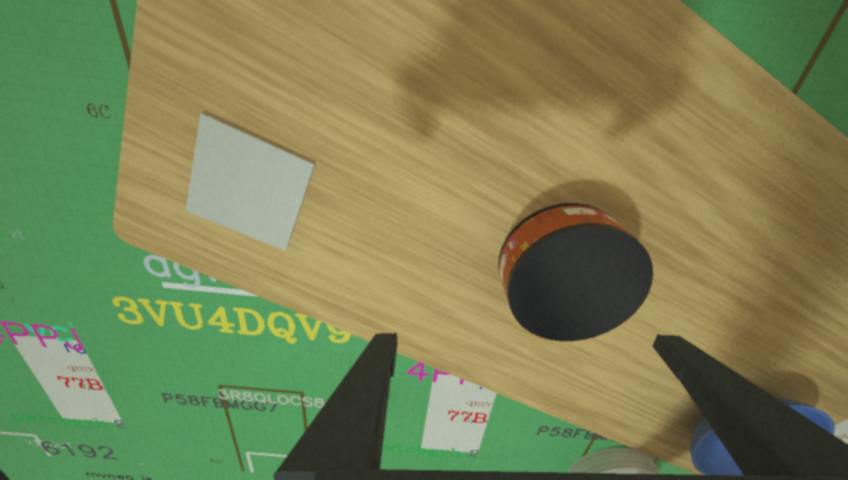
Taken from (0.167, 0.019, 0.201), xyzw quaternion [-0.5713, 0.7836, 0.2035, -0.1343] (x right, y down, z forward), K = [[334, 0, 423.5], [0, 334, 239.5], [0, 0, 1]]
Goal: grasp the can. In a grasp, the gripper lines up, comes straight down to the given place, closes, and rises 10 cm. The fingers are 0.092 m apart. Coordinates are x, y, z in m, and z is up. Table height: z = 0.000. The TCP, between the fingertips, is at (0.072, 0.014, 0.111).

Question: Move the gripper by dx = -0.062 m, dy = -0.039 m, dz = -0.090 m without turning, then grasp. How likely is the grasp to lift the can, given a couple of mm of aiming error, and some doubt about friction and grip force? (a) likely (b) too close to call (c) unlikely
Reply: a

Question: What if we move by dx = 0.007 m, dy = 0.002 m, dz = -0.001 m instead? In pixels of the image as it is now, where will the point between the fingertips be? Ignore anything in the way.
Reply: (514, 324)

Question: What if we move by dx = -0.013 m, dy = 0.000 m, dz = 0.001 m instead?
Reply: (531, 365)
